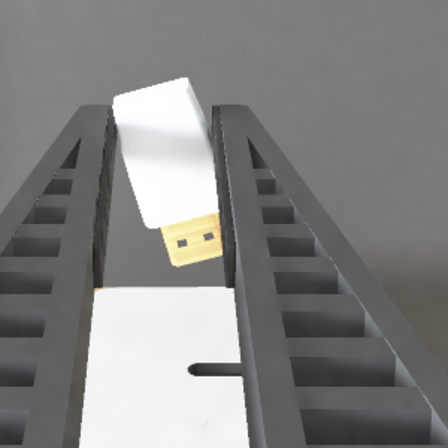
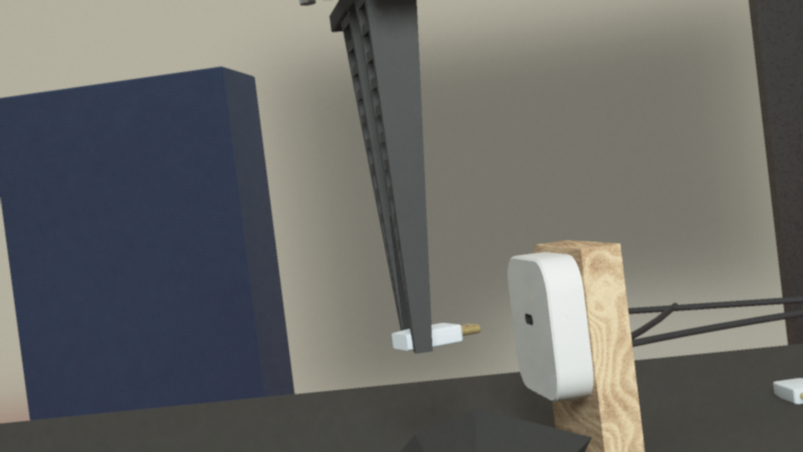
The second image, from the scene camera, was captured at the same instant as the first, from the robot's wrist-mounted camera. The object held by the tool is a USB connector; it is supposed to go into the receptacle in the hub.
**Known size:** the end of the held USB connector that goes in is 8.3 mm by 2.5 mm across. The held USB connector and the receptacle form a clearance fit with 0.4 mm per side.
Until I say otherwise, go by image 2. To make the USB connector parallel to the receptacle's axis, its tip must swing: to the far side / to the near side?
Near side
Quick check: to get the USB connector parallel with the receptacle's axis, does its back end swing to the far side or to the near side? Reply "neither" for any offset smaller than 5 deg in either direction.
Far side
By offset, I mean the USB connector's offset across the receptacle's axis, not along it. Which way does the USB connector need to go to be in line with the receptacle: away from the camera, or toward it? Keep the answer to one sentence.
It needs to go away from the camera.
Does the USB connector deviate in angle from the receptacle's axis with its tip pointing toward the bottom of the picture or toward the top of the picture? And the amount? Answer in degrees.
2.0 deg up
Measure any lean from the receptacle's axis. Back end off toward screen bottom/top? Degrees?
Toward screen bottom, 2.0°
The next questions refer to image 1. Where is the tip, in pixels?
(201, 256)
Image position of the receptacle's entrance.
(219, 369)
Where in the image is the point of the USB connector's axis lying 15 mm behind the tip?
(171, 158)
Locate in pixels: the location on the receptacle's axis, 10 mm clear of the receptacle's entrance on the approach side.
(220, 306)
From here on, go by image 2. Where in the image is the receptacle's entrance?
(528, 319)
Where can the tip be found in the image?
(474, 328)
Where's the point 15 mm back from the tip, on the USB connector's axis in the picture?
(429, 336)
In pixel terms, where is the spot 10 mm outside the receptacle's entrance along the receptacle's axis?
(496, 323)
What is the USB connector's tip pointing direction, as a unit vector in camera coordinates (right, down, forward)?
[0.89, -0.12, 0.43]
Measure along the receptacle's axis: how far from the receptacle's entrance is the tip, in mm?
17.5 mm
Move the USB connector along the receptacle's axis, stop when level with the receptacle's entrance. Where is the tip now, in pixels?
(531, 319)
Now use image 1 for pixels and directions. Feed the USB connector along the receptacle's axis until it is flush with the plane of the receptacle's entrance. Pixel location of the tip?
(200, 369)
